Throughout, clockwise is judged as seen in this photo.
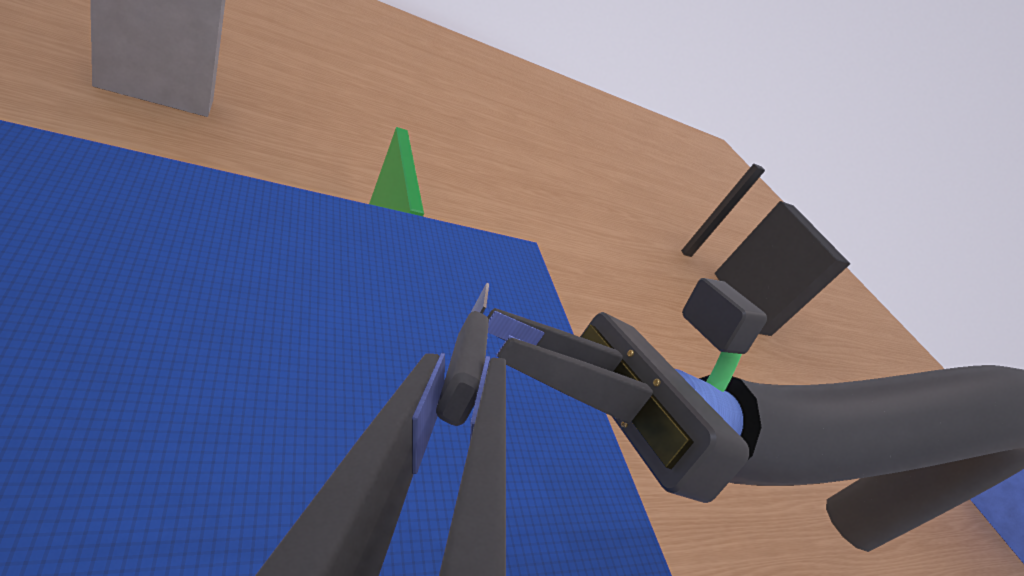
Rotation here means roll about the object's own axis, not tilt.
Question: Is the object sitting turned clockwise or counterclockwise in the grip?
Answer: Clockwise
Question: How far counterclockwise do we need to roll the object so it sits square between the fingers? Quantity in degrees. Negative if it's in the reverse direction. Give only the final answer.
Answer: +25
